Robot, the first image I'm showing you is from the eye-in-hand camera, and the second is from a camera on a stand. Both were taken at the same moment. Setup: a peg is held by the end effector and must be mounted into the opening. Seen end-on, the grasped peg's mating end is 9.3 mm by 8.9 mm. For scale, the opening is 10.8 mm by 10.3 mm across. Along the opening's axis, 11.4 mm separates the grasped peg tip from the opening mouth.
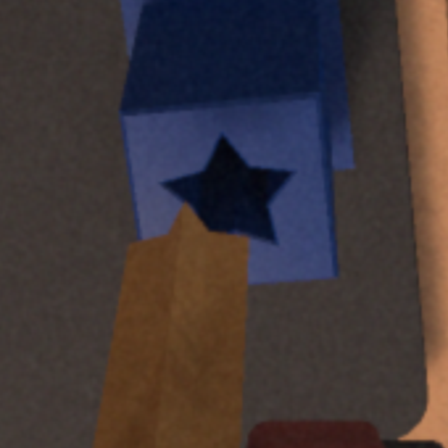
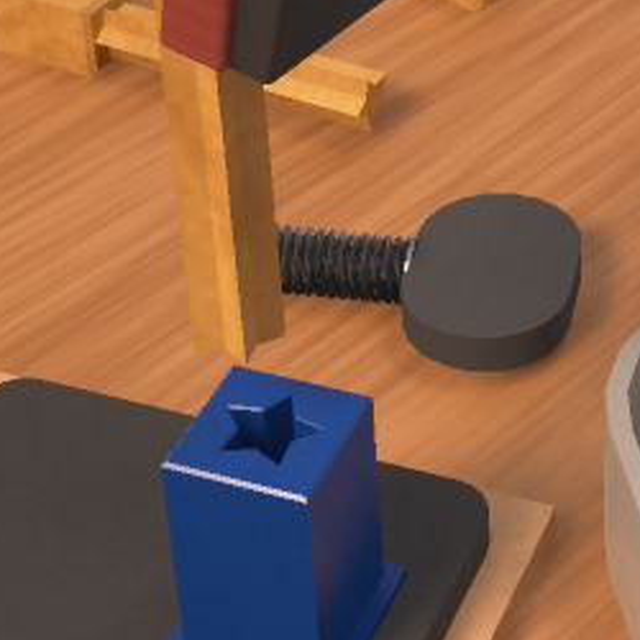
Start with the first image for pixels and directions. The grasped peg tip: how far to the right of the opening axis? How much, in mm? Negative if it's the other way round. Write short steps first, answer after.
Tip at x=190, y=257, opening at x=230, y=197
Gap along the axis ≈ 11.4 mm
Pushed straight in, it lands at x=197, y=194
Its miss has a component of 32.9 px to the left
Scale that way ≈ 12.06 px/mm
Offset = 32.9 / 12.06 = 2.7 mm
=> -2.7
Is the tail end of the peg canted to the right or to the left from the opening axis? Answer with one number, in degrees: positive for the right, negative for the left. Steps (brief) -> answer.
Tip at x=190, y=257
20 mm back along its center line: x=176, y=394
If it were straight, that would be at x=176, y=394
The difference has a component of 0.0 px to the left
At about 14.86 px/mm, that's 0.0 / 14.86 = 0.0 mm
Its tail end leans asin(0.0 / 20) = 0° that way
=> 0
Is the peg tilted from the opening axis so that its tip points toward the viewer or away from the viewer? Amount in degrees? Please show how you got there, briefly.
Tip at x=190, y=257
20 mm back along its center line: x=176, y=394
If it were straight, that would be at x=176, y=394
The difference has a component of 0.0 px away from the viewer
At about 12.72 px/mm, that's 0.0 / 12.72 = 0.0 mm
Its tail end leans asin(0.0 / 20) = 0° that way
=> 0 deg
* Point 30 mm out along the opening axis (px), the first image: x=217, y=387
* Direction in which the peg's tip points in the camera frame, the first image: [0.10, -0.40, 0.91]
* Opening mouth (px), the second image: x=268, y=428
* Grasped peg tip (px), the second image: x=238, y=334
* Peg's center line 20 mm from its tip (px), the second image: x=221, y=173
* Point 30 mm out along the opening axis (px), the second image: x=245, y=192
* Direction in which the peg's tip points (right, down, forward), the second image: [0.03, 0.84, 0.54]
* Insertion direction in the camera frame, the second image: [0.03, 0.84, 0.54]
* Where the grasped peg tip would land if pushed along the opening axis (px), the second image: x=247, y=419
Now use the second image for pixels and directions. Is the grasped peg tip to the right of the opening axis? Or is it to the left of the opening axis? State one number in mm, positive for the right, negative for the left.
-2.1
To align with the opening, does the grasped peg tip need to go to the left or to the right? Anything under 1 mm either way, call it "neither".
Right
